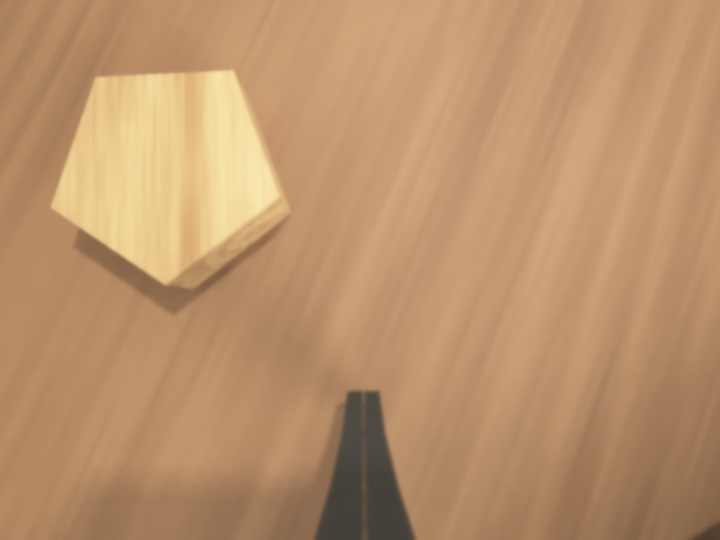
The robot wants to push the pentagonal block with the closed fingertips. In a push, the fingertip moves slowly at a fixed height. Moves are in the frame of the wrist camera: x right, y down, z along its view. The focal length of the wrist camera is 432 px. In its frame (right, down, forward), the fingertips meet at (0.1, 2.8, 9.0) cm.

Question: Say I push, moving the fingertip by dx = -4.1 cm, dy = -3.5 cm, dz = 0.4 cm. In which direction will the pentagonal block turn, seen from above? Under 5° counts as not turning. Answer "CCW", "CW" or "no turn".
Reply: CW
